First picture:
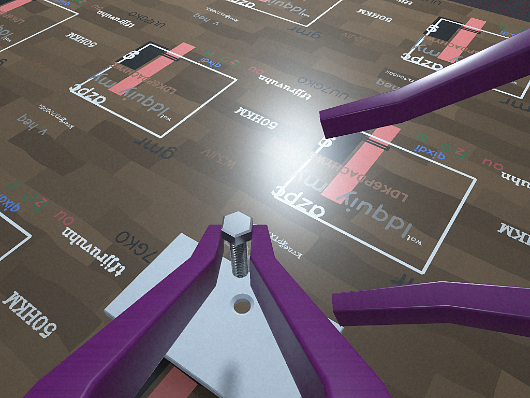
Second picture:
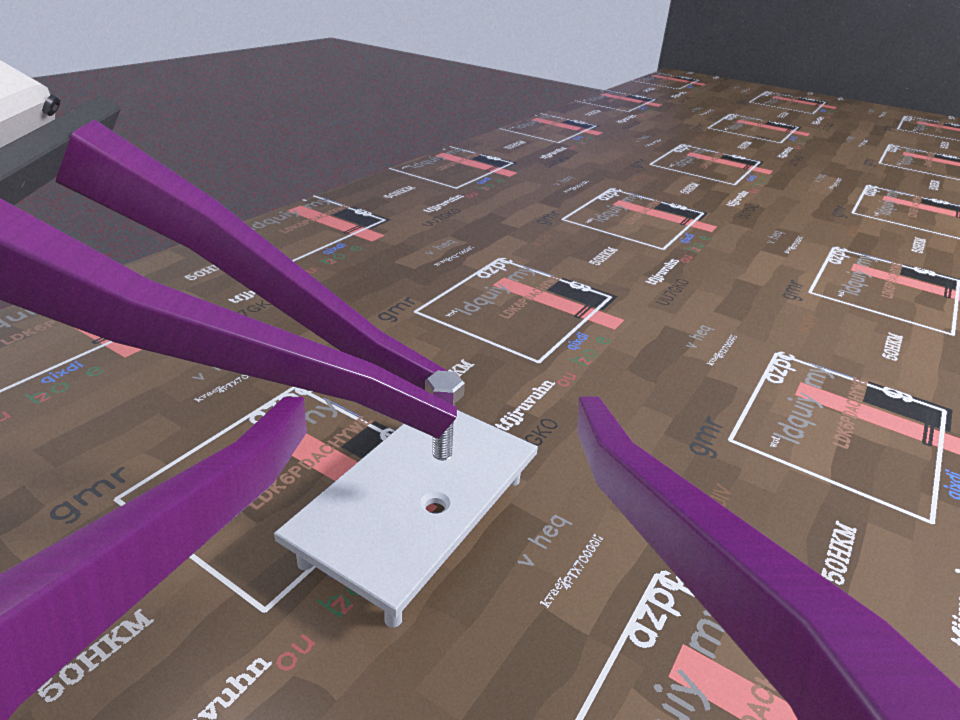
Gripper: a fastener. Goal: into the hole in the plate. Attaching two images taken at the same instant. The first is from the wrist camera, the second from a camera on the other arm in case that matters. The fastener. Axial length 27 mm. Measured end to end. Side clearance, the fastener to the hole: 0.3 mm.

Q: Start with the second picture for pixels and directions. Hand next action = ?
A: Shift the fastener 1.6 mm left. Then guide it straight in.
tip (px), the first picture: (240, 271)
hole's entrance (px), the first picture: (242, 304)
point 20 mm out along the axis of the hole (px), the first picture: (240, 275)
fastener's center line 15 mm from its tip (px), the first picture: (238, 246)
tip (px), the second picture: (442, 454)
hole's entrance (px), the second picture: (435, 502)
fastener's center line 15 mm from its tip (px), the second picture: (443, 414)
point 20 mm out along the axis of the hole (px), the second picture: (436, 454)
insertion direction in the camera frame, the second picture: [-0.06, 0.82, 0.56]
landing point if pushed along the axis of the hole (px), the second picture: (440, 502)
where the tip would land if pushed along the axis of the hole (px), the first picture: (242, 300)
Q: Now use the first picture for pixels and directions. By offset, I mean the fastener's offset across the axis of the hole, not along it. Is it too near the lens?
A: No
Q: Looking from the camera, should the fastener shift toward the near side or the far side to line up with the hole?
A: Near side
